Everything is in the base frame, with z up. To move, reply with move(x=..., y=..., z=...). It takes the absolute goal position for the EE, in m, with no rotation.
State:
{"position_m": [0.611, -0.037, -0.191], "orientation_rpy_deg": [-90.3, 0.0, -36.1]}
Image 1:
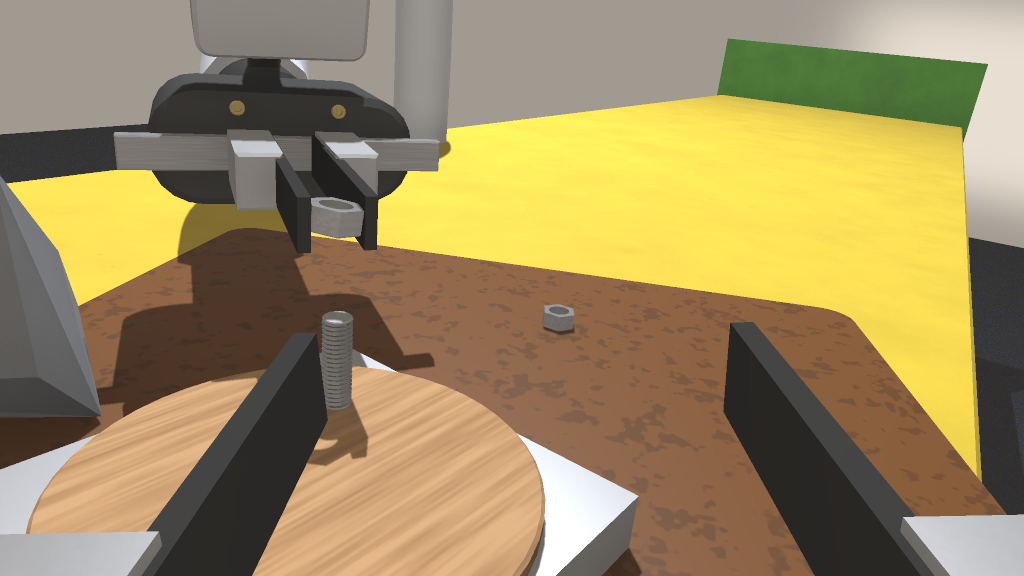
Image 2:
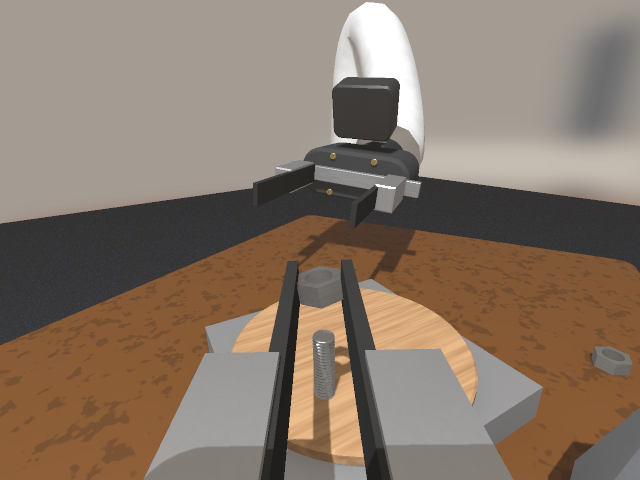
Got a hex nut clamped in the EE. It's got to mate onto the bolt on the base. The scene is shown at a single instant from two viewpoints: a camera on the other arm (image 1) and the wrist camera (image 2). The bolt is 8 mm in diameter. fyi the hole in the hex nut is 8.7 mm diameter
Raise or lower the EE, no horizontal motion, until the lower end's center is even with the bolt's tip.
move(x=0.611, y=-0.037, z=-0.212)
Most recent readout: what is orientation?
[-90.3, 0.0, -36.1]
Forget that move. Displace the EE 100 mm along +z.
move(x=0.611, y=-0.037, z=-0.091)
